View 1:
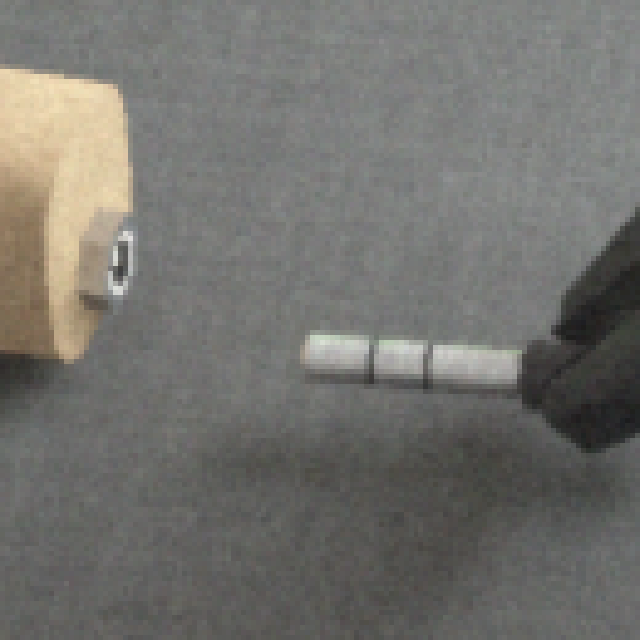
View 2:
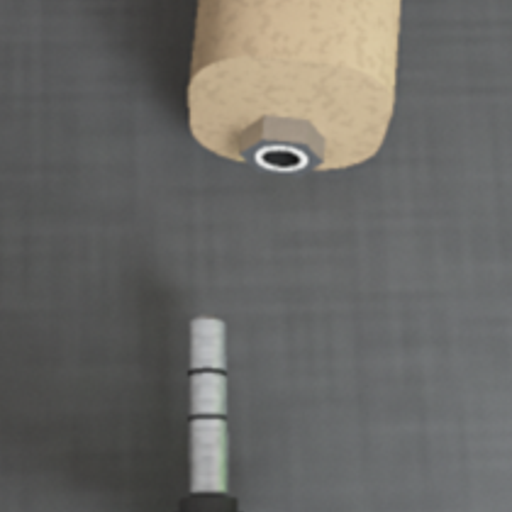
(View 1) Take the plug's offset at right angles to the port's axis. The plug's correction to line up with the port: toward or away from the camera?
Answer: Away
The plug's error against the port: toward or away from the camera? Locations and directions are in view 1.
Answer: Toward
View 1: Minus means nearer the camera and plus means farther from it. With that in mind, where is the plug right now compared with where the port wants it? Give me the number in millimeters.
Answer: -5.8 mm
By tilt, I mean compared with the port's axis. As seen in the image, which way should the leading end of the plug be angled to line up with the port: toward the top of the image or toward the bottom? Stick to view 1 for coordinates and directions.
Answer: top
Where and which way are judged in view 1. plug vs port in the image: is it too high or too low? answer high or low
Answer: low
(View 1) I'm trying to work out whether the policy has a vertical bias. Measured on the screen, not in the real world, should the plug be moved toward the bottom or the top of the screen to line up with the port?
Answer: Top
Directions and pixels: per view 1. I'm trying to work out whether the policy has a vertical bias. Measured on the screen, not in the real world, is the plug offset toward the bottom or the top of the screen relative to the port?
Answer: Bottom
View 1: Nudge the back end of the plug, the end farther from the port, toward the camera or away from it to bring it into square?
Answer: Toward the camera
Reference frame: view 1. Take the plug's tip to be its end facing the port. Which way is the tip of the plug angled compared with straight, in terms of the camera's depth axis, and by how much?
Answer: Toward the camera, 4°
